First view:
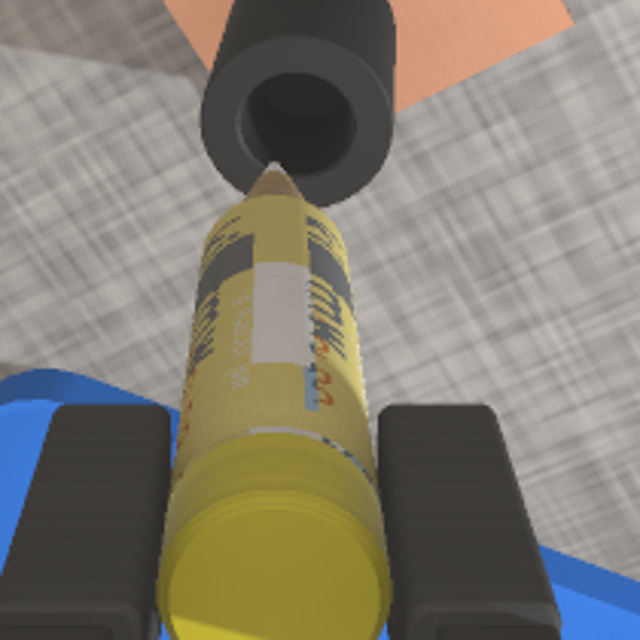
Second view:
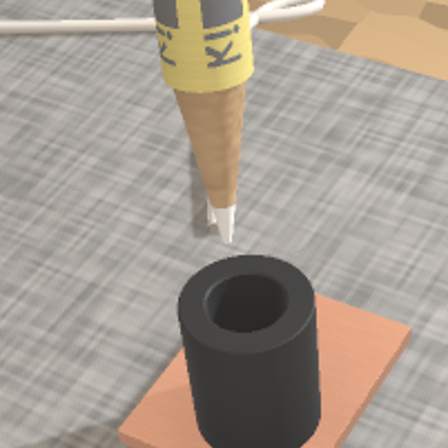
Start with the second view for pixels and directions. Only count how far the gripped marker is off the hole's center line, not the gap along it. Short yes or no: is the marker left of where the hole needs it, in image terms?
Yes
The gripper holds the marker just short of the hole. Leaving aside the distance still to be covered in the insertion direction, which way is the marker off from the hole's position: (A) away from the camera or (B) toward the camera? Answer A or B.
A
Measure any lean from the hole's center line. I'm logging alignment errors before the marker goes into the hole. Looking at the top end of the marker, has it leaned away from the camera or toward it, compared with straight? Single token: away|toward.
away
